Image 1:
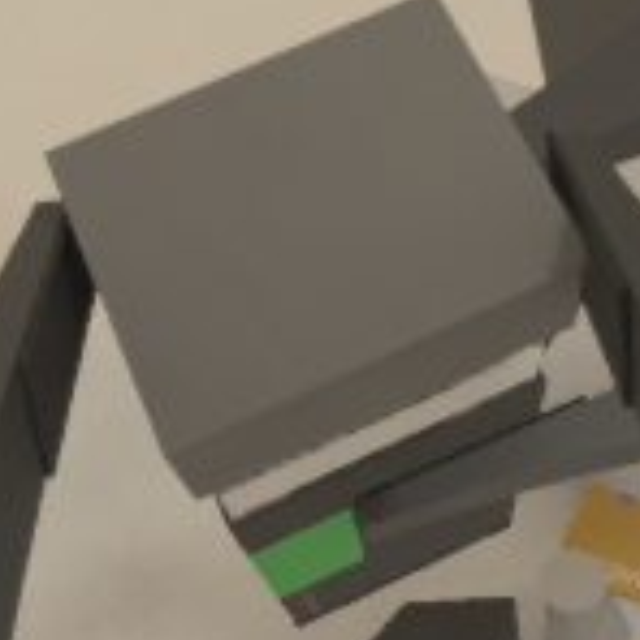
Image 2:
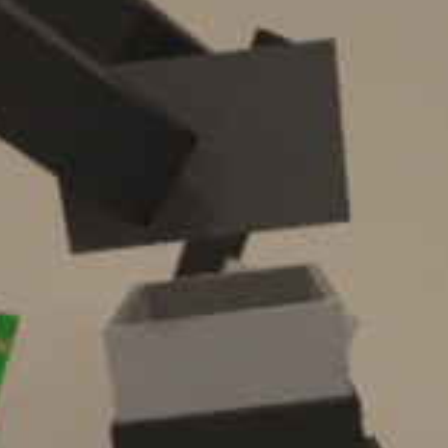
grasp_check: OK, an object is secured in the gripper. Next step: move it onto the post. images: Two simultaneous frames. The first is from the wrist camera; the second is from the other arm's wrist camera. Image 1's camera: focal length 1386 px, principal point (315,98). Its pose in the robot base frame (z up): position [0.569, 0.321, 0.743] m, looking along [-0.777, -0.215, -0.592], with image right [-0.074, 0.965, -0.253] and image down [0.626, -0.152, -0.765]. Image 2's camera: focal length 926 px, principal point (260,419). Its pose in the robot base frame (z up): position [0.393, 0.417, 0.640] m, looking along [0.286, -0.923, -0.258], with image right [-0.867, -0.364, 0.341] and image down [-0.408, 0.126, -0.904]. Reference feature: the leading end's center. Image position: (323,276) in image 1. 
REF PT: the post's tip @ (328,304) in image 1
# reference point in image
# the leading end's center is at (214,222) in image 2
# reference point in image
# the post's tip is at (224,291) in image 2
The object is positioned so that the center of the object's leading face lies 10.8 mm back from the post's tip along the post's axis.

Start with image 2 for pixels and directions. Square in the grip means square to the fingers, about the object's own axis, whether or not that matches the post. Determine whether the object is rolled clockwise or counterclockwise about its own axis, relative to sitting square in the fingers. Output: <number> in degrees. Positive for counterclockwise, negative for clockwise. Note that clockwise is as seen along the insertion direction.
18
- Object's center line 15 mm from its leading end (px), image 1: (314,230)
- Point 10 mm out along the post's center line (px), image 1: (322,277)
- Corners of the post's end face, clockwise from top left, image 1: (124,264), (426,132), (543,345), (218,496)
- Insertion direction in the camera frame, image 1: [0.07, 0.46, 0.89]
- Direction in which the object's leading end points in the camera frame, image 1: [0.07, 0.46, 0.88]
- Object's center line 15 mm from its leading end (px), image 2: (201,122)
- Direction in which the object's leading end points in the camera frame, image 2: [0.12, 0.95, 0.29]
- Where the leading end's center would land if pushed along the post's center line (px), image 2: (223,291)
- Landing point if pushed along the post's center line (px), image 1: (329,305)
